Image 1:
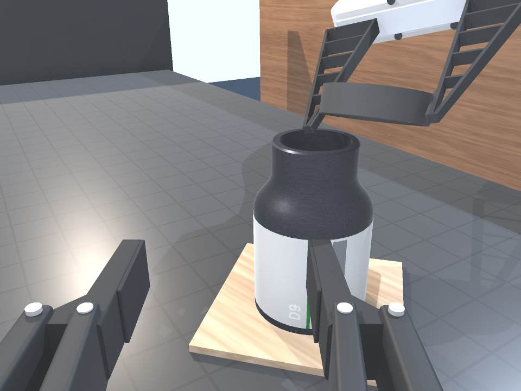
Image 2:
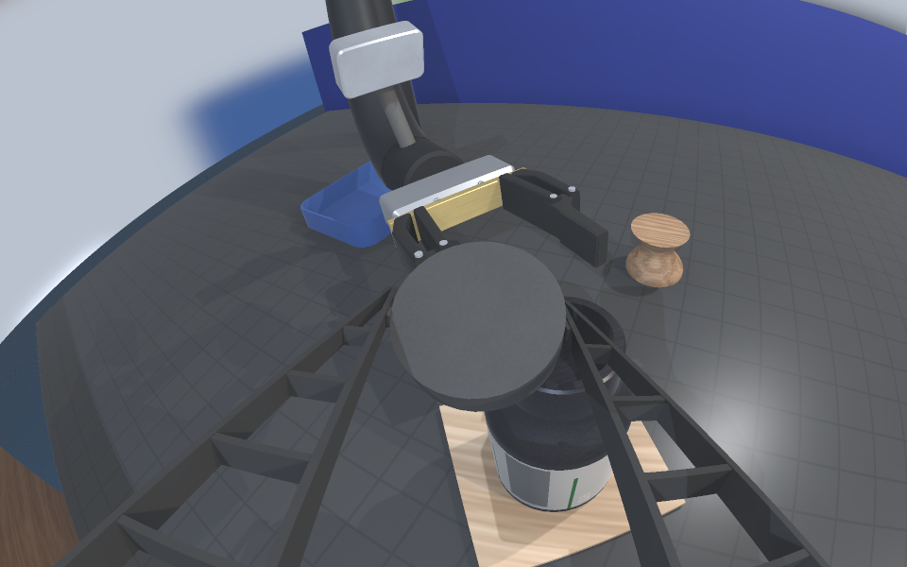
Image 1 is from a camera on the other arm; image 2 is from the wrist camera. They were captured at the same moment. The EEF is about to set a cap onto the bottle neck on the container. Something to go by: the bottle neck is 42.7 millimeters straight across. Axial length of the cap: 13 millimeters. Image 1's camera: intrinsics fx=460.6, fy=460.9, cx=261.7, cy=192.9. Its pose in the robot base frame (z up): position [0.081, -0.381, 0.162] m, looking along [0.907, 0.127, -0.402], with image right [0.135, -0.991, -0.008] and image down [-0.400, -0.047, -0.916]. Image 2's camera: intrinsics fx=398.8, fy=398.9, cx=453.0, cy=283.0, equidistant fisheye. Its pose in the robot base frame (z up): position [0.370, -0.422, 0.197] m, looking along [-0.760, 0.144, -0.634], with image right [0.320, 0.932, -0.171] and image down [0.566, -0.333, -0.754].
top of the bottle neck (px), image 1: (315, 139)
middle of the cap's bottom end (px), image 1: (372, 119)
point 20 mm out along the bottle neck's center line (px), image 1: (317, 98)
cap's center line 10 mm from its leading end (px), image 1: (376, 97)
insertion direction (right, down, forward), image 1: [0.01, 0.92, 0.40]
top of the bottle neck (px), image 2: (562, 338)
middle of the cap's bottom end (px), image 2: (480, 332)
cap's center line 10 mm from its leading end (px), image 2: (477, 317)
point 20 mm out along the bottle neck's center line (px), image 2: (563, 293)
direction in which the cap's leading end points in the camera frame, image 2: [0.17, 0.54, 0.83]
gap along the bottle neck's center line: 11.8 mm
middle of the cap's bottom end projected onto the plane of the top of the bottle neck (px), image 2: (485, 357)
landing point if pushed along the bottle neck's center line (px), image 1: (370, 144)
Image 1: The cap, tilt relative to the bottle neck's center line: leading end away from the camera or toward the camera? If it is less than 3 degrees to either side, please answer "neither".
toward
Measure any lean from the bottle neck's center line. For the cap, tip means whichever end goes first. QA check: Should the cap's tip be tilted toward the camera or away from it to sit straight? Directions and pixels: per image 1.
The tip should be tilted 16° away from the camera.
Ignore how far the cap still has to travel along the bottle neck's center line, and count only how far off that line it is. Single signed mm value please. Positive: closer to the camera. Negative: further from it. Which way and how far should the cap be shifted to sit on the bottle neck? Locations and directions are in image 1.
-4.0
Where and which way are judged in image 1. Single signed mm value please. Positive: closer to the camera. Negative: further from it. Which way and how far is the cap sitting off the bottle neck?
4.0
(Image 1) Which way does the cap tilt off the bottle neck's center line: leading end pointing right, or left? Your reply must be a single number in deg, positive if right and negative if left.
-5
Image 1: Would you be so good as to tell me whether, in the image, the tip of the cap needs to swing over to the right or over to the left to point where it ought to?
It needs to swing 5° over to the right.
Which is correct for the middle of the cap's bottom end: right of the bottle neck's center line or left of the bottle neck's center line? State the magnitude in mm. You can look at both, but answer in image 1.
right, 25.8 mm
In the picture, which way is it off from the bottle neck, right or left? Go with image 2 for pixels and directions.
left
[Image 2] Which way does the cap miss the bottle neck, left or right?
left
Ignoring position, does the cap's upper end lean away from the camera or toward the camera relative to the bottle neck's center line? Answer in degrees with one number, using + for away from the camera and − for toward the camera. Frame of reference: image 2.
-17
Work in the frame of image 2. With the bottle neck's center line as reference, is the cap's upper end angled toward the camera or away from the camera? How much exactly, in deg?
toward, 17 degrees
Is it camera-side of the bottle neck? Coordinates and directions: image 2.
Yes.
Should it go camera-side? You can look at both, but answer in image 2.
No.
